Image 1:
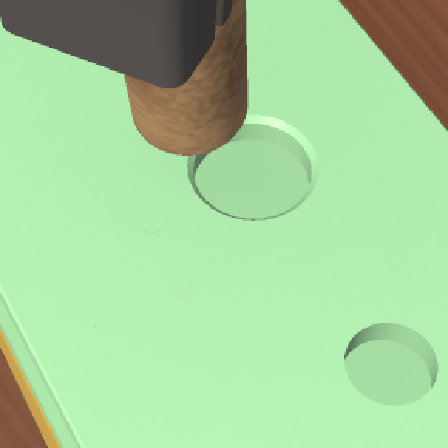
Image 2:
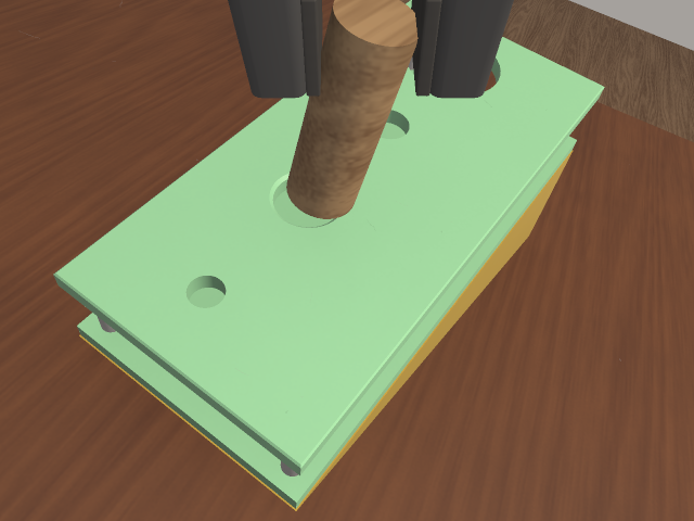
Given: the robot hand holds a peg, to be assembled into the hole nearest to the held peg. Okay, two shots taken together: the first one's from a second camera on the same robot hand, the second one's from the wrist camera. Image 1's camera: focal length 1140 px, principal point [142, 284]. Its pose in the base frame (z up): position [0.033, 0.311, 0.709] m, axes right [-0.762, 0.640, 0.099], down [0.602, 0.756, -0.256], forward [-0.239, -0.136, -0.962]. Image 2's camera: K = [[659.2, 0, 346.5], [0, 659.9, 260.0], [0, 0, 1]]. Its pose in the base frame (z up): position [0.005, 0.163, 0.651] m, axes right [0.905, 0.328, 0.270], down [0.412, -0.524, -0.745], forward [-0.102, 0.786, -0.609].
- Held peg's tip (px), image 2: [321, 191]
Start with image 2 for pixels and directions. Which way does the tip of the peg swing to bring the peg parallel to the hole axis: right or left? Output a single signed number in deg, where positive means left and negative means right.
-8.5
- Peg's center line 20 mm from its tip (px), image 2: [344, 120]
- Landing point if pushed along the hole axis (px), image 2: [317, 226]
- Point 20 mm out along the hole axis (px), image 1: [259, 66]
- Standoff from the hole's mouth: 11.5 mm
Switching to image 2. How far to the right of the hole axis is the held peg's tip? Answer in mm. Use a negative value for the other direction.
+2.9
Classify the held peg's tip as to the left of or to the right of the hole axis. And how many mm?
2.9 mm right
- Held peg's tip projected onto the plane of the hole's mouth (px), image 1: [189, 159]
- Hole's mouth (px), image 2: [307, 198]
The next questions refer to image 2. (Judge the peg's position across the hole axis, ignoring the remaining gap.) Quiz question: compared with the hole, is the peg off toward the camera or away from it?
Toward it
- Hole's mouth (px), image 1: [252, 166]
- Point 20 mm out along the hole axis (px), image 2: [312, 133]
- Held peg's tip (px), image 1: [189, 104]
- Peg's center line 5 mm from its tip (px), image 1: [187, 83]
